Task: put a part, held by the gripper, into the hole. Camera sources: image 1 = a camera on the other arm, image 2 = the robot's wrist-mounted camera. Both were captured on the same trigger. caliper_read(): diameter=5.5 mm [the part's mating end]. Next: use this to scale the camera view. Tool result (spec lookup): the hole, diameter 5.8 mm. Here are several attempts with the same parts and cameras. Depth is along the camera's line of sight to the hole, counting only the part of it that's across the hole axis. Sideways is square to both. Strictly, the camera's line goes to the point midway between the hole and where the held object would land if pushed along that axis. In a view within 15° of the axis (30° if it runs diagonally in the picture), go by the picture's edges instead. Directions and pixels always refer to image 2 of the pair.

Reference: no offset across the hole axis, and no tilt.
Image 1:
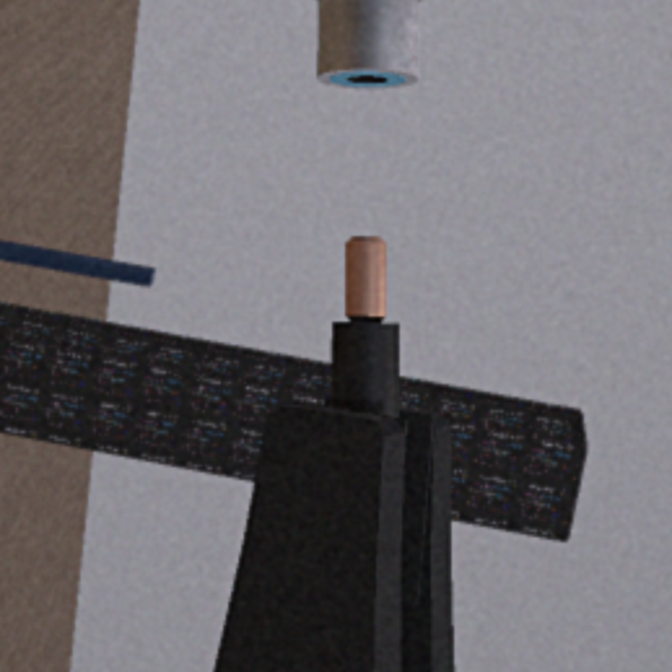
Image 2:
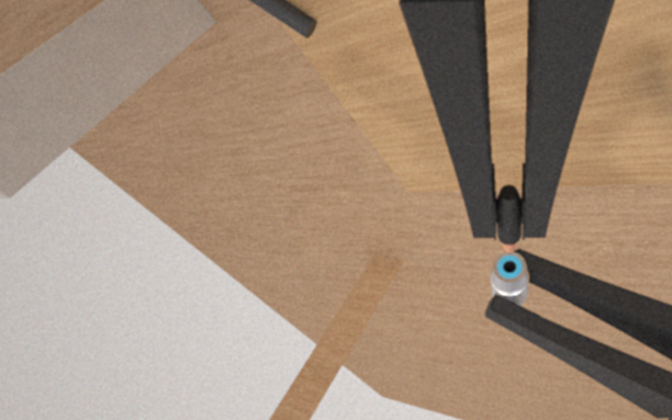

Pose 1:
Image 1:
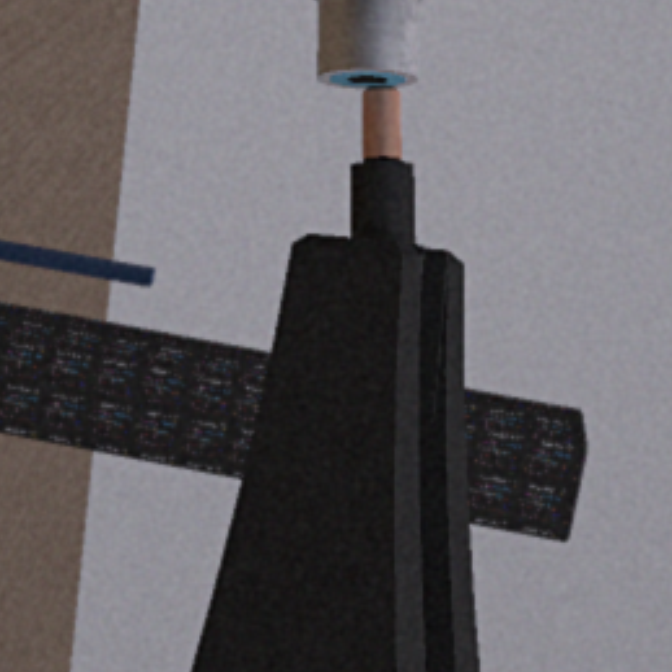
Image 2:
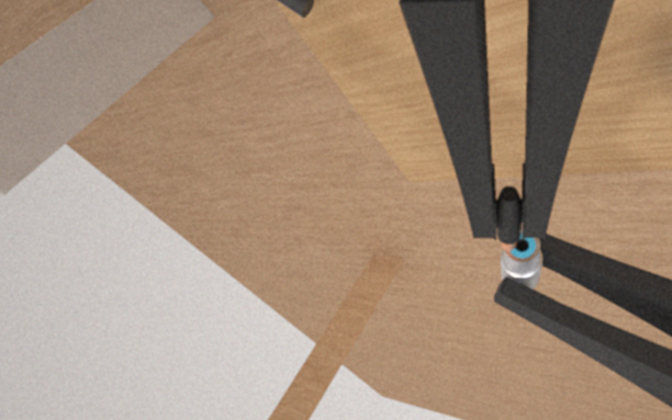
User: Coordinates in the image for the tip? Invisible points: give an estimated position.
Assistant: [508, 245]

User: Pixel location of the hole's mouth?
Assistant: [521, 245]

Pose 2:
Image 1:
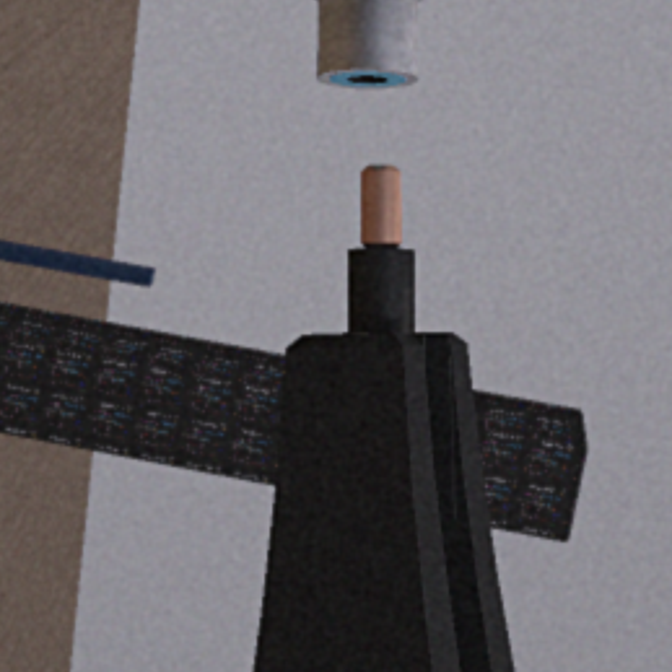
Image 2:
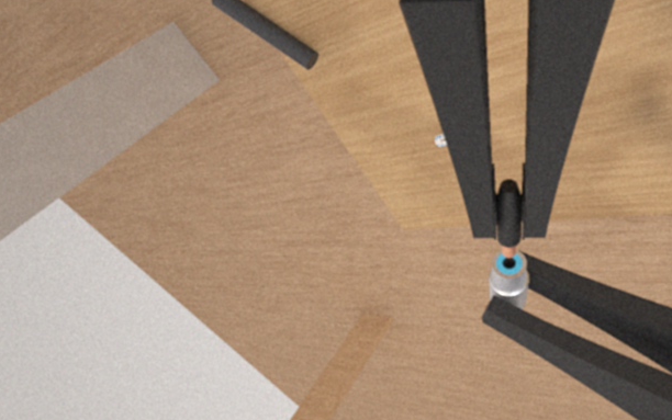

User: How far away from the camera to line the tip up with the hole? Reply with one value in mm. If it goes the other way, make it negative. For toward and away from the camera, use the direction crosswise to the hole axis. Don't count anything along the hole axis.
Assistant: 2.0

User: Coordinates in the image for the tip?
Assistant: [509, 252]

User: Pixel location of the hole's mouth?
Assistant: [509, 263]

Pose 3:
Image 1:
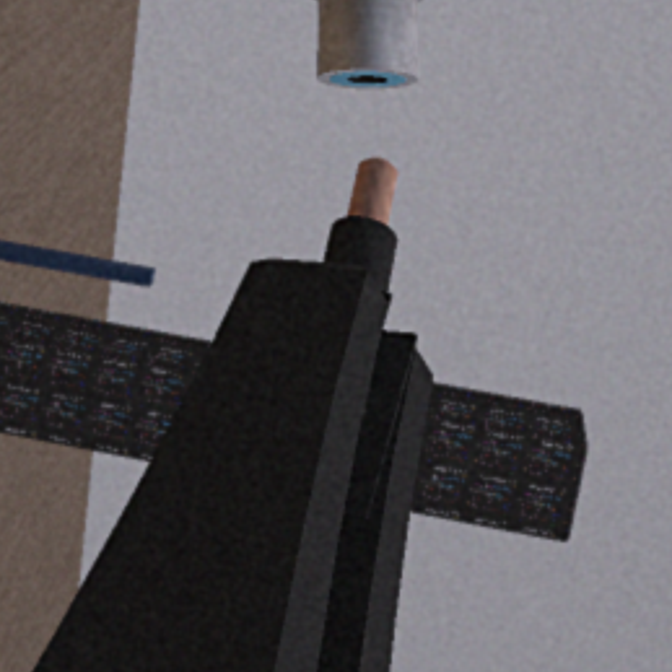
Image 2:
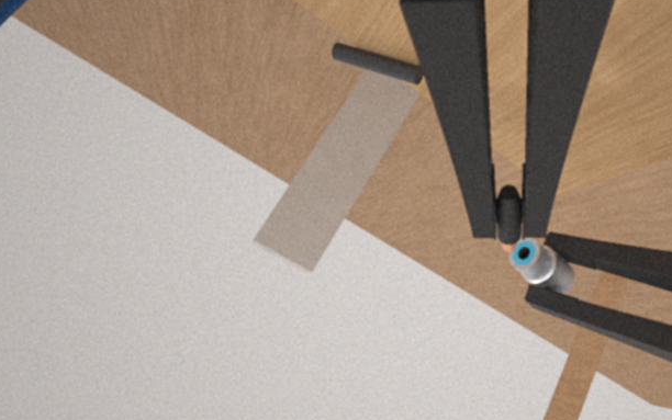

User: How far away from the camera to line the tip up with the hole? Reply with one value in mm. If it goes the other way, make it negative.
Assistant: 1.1

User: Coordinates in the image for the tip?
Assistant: [509, 246]

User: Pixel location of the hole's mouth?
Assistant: [523, 253]

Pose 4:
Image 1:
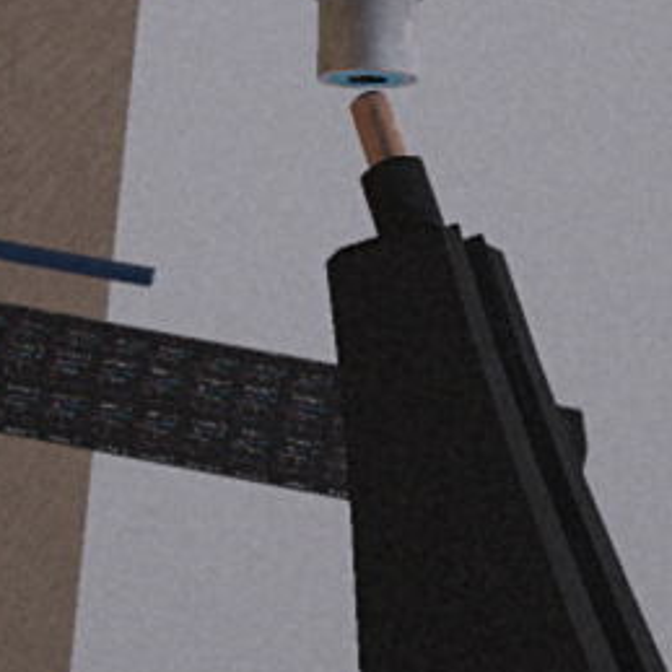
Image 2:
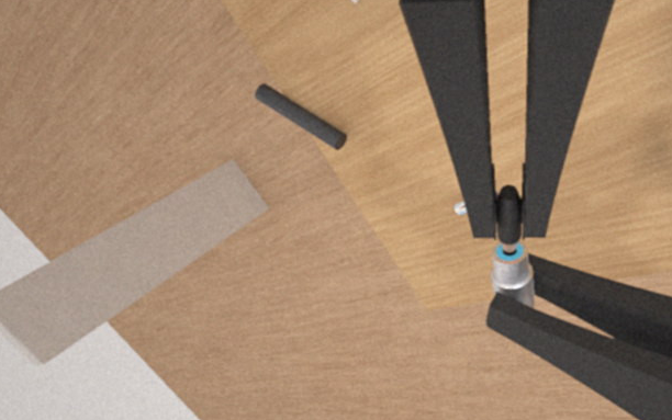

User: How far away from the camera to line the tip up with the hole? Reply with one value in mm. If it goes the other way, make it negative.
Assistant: -0.1

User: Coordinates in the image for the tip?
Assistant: [509, 246]

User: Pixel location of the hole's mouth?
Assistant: [509, 251]
